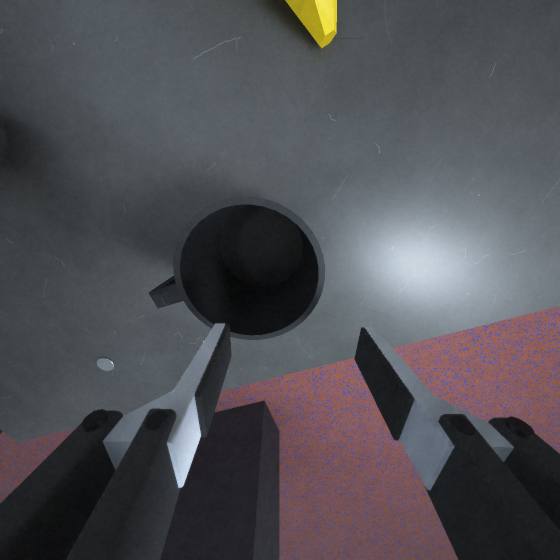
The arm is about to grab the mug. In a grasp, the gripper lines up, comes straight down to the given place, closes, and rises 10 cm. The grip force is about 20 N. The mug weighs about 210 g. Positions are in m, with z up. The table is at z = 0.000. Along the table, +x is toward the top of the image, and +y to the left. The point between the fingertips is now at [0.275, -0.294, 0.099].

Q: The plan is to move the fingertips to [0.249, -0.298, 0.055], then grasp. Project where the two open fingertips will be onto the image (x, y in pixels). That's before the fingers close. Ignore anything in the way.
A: [253, 330] and [336, 333]

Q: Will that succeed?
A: No

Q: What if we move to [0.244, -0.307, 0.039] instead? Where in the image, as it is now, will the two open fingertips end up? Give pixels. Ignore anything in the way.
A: [266, 324] and [341, 326]

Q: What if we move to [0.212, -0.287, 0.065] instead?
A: [239, 378] and [321, 380]

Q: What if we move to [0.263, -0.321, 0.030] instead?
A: [282, 299] and [356, 301]

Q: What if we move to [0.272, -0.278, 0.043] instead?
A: [226, 296] and [308, 298]

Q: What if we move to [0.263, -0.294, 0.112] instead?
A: [226, 380] and [364, 383]

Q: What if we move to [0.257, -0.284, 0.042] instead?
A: [237, 312] and [315, 314]

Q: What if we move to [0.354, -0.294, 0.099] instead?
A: [210, 154] and [388, 162]

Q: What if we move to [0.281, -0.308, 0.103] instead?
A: [258, 335] and [392, 338]
